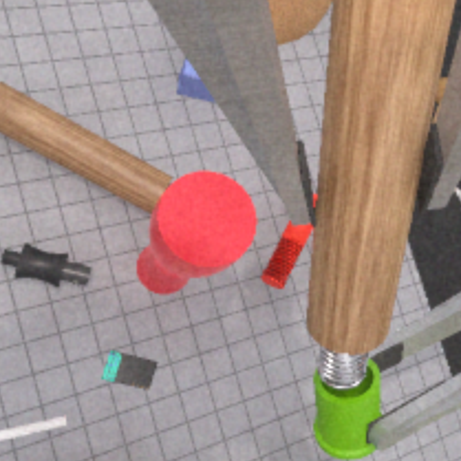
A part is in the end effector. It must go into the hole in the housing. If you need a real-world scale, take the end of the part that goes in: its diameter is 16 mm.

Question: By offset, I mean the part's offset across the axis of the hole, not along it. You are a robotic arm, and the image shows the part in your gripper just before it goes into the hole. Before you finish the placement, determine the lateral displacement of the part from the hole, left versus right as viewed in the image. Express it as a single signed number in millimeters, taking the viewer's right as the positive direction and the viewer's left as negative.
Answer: -2 mm
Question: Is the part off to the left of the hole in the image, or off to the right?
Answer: It's off to the left.
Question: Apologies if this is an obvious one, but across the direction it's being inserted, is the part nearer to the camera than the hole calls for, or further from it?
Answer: further
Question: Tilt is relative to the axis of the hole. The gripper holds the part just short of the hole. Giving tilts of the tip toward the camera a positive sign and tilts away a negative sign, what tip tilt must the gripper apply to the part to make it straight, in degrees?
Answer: +2°
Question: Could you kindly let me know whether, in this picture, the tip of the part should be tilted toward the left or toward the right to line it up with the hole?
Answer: The tip should be tilted toward the right.
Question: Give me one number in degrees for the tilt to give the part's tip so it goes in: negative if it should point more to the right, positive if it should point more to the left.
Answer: -7°
